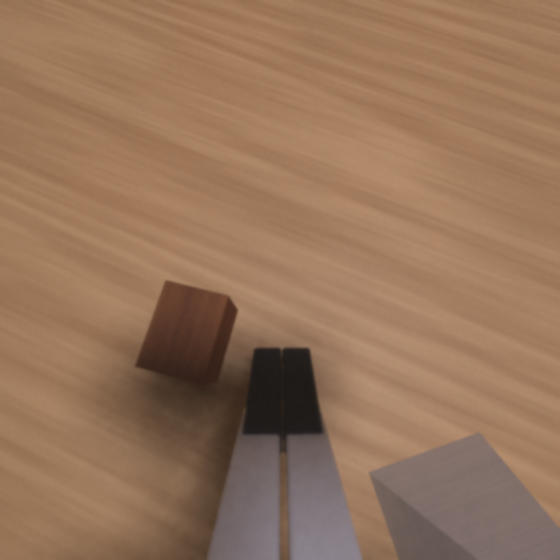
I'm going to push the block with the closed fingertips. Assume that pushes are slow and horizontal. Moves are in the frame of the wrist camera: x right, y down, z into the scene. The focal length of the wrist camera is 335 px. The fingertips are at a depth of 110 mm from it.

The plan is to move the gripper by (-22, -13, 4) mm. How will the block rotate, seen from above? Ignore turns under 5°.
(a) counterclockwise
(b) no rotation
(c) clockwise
a

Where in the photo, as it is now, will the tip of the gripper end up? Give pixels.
(216, 314)

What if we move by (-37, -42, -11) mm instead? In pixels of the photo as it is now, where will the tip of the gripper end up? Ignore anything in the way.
(155, 221)
